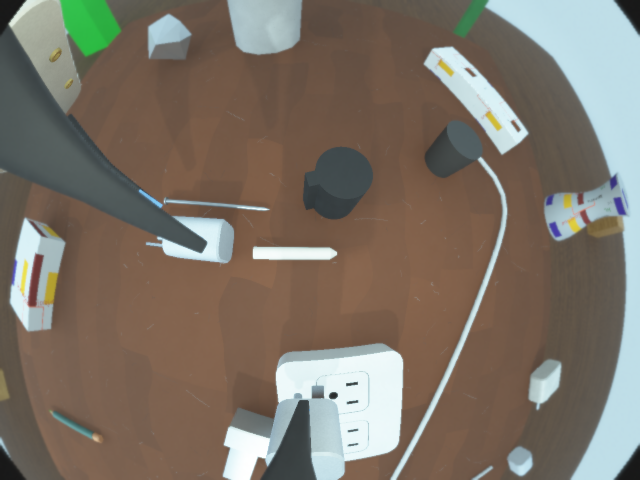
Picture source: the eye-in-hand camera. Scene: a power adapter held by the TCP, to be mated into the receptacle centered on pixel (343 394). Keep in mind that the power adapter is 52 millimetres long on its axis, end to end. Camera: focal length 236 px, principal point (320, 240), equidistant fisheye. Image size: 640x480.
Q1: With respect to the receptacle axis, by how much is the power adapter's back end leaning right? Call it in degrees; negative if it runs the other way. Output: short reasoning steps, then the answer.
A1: Tip at (308, 395)
10 mm back along its center line: (308, 406)
If it were straight, that would be at (309, 403)
The difference has a component of 2.4 px left
At about 1.97 px/mm, that's 2.4 / 1.97 = 1.2 mm
Its back end leans asin(1.2 / 10) = 7° that way, so its tip points right
Answer: -7
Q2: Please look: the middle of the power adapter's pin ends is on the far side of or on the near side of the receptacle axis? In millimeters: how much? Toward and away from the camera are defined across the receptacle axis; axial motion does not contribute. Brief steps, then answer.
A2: Tip at (308, 395), receptacle at (343, 394)
Gap along the axis ≈ 4.4 mm
Pushed straight in, it lands at (308, 391)
Its miss has a component of 11.0 px to the near side
Scale that way ≈ 1.46 px/mm
Offset = 11.0 / 1.46 = 7.5 mm
Answer: Near side, 7.5 mm
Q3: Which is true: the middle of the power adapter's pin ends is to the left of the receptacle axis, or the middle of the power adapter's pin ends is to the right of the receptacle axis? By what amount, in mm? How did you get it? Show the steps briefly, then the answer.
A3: Tip at (308, 395), receptacle at (343, 394)
Gap along the axis ≈ 4.4 mm
Pushed straight in, it lands at (308, 391)
Its miss has a component of 33.2 px left
Scale that way ≈ 1.77 px/mm
Offset = 33.2 / 1.77 = 18.8 mm
Answer: Left, 18.8 mm
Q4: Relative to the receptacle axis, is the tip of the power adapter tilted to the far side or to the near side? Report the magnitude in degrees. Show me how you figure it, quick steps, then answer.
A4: If it were straight, the power adapter would be seen about 28° from end-on
It's seen about 38° from end-on
Its back end leans 38 - 28 = 10° to the far side, so its tip points to the near side
Answer: Near side, 10 degrees
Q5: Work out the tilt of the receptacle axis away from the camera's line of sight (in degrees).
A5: 30 degrees
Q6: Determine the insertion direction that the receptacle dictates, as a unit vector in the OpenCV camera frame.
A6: [-0.10, 0.17, 0.98]
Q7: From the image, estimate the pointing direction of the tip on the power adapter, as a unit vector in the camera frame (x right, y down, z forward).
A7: [-0.01, -0.01, 1.00]
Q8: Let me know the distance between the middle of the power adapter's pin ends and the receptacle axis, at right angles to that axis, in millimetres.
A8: 20.2 mm
